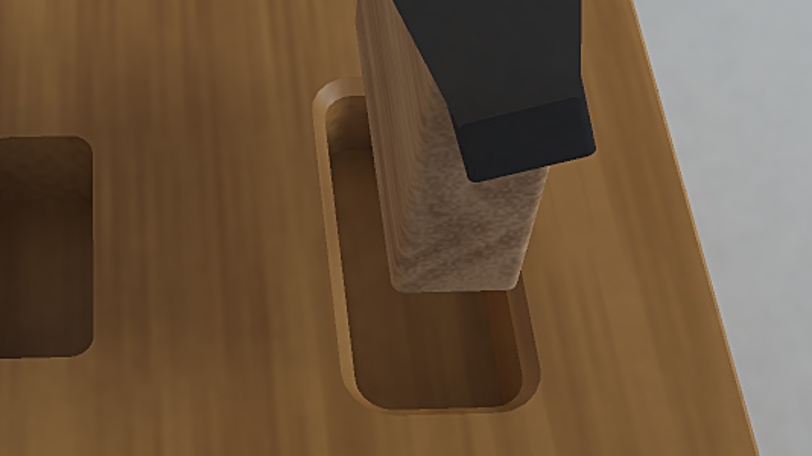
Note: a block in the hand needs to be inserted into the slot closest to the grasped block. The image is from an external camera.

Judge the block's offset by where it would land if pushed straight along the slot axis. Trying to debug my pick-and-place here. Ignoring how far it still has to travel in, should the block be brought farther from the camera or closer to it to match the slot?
Closer

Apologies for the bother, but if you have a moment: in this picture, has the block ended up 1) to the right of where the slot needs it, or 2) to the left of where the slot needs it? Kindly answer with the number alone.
2
